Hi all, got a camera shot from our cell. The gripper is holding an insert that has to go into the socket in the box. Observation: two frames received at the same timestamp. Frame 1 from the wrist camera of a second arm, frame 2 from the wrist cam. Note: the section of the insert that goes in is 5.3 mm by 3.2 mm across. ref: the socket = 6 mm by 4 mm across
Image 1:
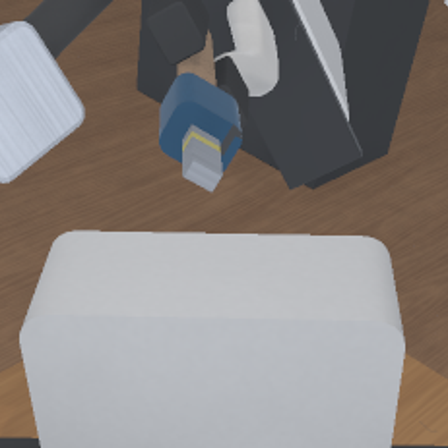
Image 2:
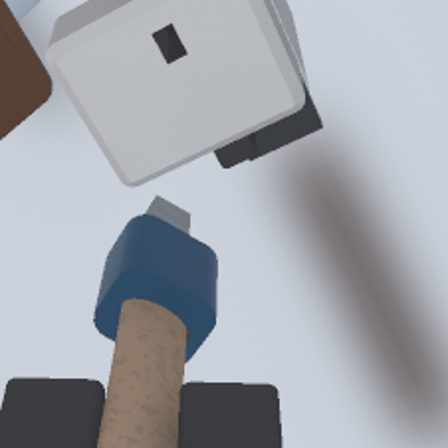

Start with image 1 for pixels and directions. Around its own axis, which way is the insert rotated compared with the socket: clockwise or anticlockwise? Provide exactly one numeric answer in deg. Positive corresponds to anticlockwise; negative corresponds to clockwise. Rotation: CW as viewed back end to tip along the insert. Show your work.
Across its tip, its midline runs from (187,168) to (217,184)
Matched to the socket, that would run from (185,177) to (219,176)
So it's rolled about 32° anticlockwise
=> 32

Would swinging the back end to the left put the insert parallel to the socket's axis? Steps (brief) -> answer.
Tip at (202,176)
50 mm back along its center line: (196,62)
If it were straight, that would be at (218,61)
The difference has a component of 22.2 px to the left
At about 5.19 px/mm, that's 22.2 / 5.19 = 4.3 mm
Its back end leans asin(4.3 / 50) = 5° that way, so its tip points to the right
=> No

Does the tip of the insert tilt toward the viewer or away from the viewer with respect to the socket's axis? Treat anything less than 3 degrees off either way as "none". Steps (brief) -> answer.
Tip at (202,176)
50 mm back along its center line: (196,62)
If it were straight, that would be at (218,61)
The difference has a component of 4.5 px away from the viewer
At about 5.26 px/mm, that's 4.5 / 5.26 = 0.9 mm
Its back end leans asin(0.9 / 50) = 1° that way, so its tip points toward the viewer
=> none

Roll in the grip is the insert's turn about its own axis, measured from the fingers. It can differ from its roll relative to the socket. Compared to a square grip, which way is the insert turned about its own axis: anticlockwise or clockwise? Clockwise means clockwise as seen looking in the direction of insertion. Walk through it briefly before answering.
Across its tip, its midline runs from (187,168) to (217,184)
Square in the fingers, that would run from (194,162) to (211,190)
So it's rolled about 30° clockwise
=> Clockwise
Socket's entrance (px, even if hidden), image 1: (160,401)
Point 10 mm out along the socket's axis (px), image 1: (168,348)
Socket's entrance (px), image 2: (169,44)
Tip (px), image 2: (167,213)
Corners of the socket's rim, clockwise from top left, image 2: (151,34), (171,23), (187,54), (167,64)
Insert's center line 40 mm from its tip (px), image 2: (145,394)
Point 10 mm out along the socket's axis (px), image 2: (168,67)
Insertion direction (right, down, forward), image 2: [0.02, -0.67, 0.74]
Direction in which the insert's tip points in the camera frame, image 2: [0.05, -0.61, 0.79]
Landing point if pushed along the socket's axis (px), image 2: (172,50)
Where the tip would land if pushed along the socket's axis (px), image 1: (171,401)
